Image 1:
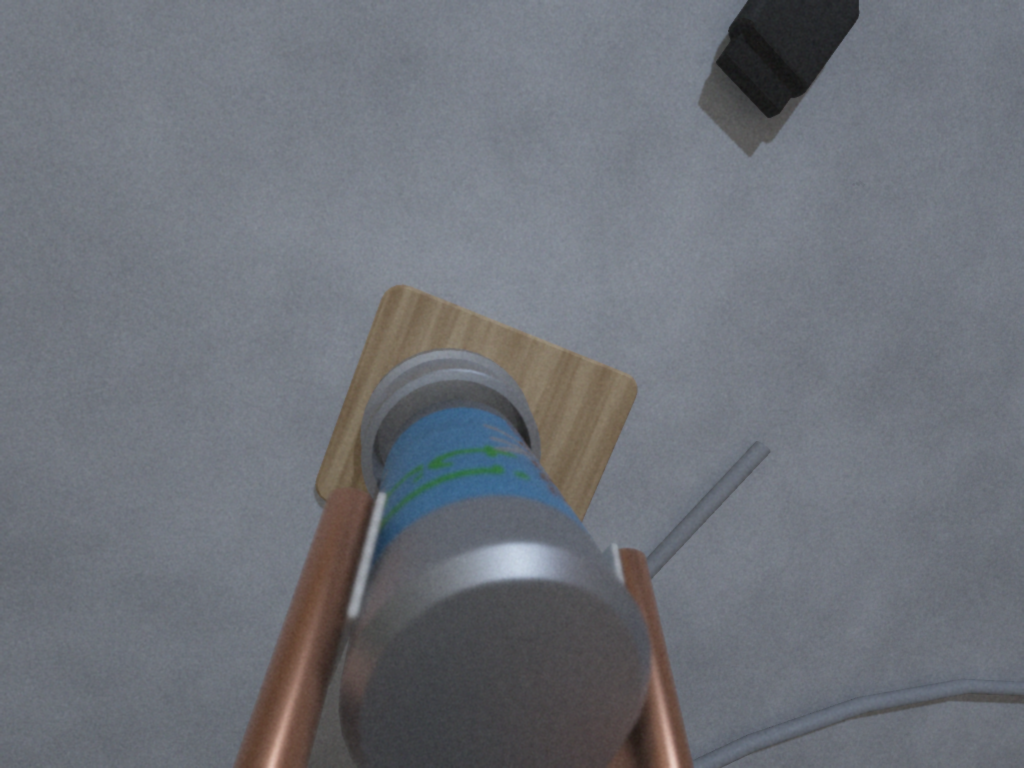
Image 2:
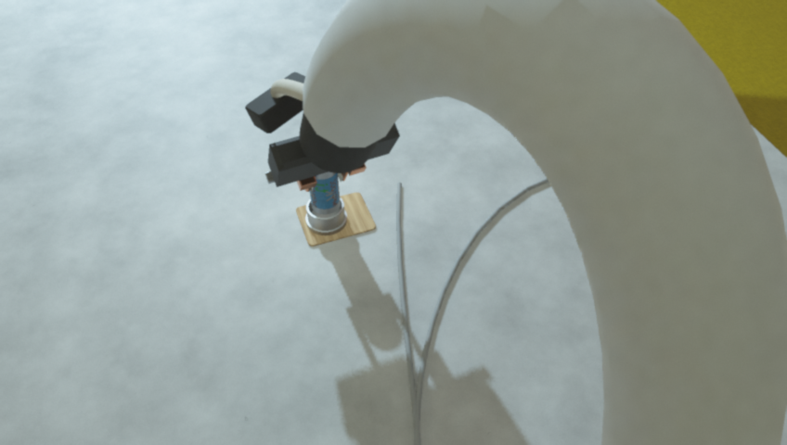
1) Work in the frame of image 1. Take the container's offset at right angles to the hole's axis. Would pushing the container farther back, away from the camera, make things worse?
Yes

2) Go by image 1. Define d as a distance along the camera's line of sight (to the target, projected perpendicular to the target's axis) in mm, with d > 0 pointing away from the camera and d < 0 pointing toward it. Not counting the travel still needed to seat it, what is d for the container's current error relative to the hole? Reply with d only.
1.2

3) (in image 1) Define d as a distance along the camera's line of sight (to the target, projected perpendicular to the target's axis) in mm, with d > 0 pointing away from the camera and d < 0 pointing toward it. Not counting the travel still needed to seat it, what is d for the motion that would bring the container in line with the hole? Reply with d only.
-1.2
